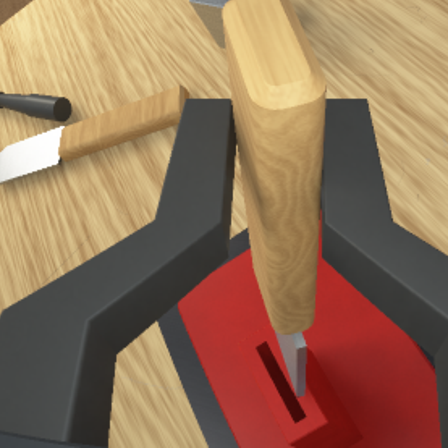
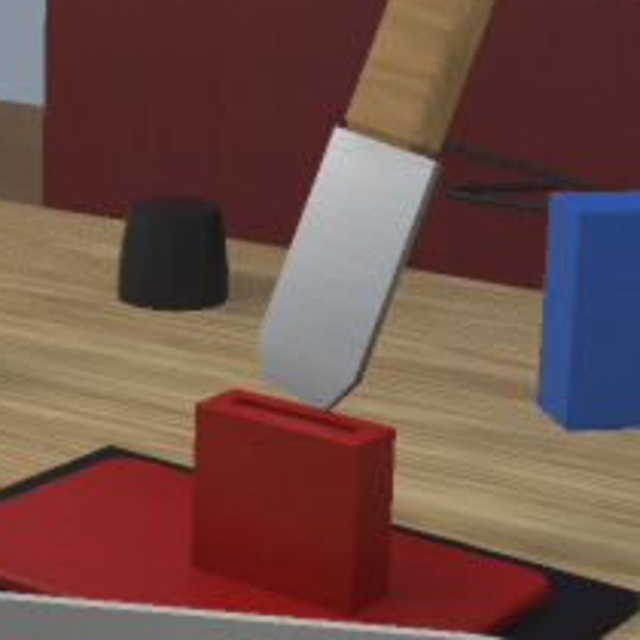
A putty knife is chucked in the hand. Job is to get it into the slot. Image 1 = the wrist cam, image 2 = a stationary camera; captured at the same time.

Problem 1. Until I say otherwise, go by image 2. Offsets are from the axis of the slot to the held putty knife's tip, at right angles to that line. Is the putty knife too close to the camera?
No.
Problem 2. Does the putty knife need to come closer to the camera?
Yes.
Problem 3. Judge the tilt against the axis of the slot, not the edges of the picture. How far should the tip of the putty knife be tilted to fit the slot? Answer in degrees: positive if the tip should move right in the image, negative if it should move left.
+18°
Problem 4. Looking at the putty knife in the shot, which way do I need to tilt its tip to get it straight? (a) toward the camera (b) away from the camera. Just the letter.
b
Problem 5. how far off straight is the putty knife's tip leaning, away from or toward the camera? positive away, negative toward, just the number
-12°
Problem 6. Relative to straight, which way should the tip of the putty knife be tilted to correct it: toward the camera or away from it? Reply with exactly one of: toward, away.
away
